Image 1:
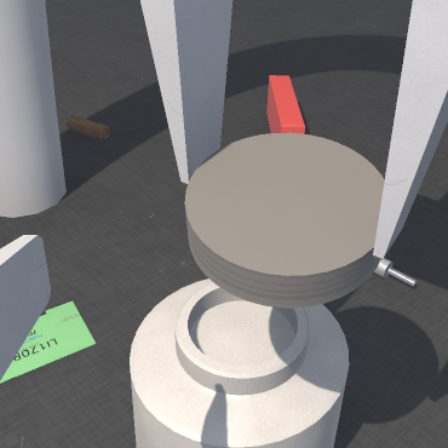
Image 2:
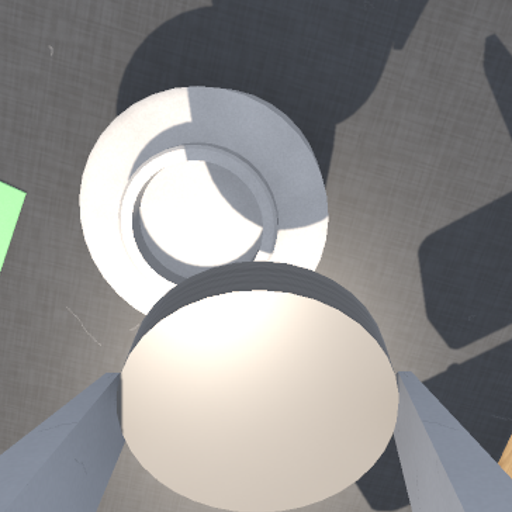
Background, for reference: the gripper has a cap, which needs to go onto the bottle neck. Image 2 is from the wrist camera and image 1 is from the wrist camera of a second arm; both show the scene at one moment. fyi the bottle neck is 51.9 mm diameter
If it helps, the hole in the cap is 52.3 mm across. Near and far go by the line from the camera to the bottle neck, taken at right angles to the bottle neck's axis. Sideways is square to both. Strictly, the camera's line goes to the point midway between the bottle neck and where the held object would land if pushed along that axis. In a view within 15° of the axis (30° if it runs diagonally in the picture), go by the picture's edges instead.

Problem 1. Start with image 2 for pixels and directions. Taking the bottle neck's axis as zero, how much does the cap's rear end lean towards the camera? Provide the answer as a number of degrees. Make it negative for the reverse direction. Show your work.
Leading end at (260, 376)
10 mm back along its center line: (259, 405)
If it were straight, that would be at (257, 398)
The difference has a component of 5.6 px away from the camera
At about 4.29 px/mm, that's 5.6 / 4.29 = 1.3 mm
Its rear end leans asin(1.3 / 10) = 7° that way, so its leading end points towards the camera
Final answer: -7

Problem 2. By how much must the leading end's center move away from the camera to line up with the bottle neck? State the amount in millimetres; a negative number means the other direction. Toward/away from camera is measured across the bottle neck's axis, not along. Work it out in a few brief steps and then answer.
Image 2: leading end at (260, 376), bottle neck at (197, 227)
Image 1: leading end at (287, 227), bottle neck at (243, 321)
Let g be the gap along the axis, d the offset away from image 2's camera, and s the offset to the right in image 2
s ≈ 29.5 mm
In image 2 it looks 18.1 mm out along the axis: 0.27 g + 0.92 d - 0.28 s = 18.1
In image 1 it looks 26.8 mm out along the axis: 0.7 g - 0.44 d - 0.56 s = 26.8
Solving: g = 67.5 mm, d = 8.9 mm
Final answer: -8.9

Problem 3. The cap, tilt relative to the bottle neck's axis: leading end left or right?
Left

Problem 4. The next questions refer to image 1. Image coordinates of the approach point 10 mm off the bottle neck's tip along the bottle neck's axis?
(244, 302)

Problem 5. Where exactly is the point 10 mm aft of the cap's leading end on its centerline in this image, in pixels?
(289, 202)

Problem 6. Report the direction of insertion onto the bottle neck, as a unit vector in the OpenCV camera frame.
[-0.10, 0.86, 0.50]

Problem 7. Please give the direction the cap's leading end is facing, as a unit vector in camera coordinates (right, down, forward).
[-0.06, 0.77, 0.63]

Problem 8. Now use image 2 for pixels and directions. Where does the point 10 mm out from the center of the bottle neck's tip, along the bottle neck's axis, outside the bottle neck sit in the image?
(192, 234)

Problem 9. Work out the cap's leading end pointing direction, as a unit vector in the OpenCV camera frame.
[-0.04, -0.48, 0.88]

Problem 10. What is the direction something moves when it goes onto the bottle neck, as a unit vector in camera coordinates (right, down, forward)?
[0.00, -0.33, 0.94]

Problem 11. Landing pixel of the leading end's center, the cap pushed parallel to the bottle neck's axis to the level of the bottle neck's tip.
(272, 283)

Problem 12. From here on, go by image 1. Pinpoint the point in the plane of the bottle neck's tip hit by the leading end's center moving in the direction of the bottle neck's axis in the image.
(272, 383)
